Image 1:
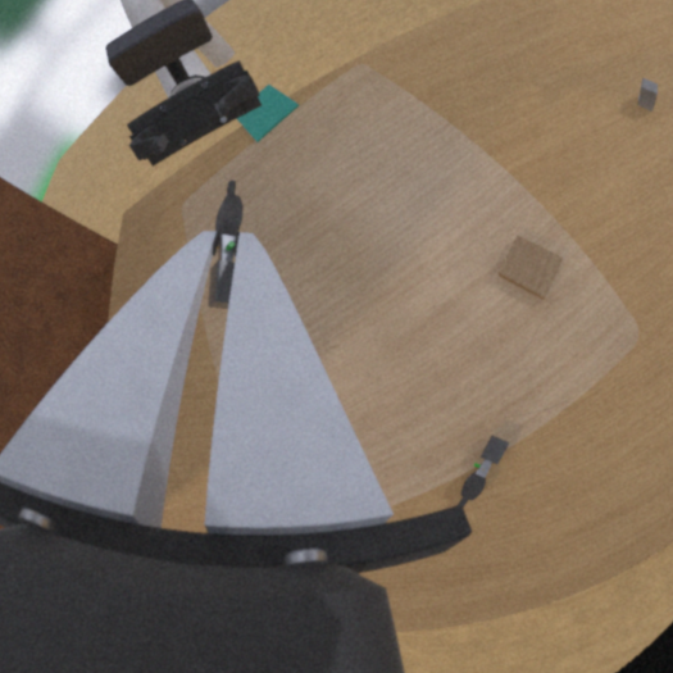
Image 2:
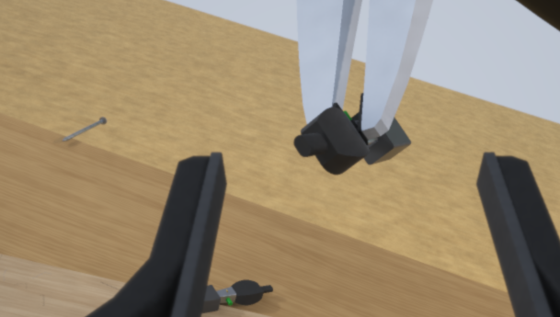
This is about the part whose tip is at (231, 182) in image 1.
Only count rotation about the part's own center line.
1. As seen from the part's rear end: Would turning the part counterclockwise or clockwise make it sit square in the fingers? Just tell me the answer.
Counterclockwise
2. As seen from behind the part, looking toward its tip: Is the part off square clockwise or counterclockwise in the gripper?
Clockwise
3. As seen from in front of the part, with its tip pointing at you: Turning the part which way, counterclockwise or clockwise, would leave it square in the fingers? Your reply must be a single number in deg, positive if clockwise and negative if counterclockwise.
18.6
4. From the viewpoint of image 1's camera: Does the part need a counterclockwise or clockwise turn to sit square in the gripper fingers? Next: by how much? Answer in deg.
Counterclockwise, 18.6 degrees
